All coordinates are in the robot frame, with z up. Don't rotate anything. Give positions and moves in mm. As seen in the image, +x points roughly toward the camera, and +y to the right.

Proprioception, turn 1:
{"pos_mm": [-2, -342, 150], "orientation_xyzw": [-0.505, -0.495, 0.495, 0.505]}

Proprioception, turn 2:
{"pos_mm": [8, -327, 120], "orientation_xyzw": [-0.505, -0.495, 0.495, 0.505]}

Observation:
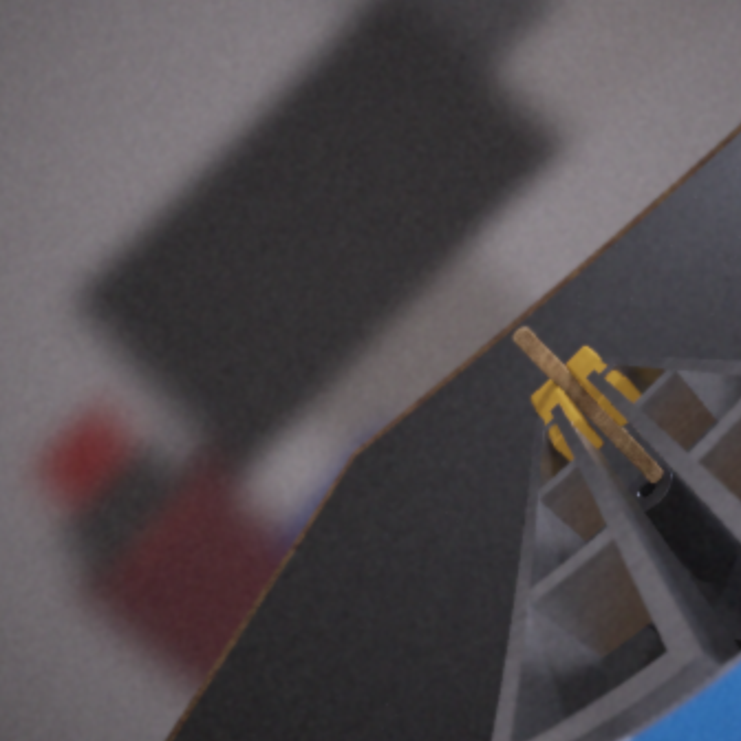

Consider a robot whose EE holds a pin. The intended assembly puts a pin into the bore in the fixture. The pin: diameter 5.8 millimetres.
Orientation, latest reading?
[-0.505, -0.495, 0.495, 0.505]
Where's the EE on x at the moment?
8
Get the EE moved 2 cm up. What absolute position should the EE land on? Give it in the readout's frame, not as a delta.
[8, -327, 140]
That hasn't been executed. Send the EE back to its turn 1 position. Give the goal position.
[-2, -342, 150]
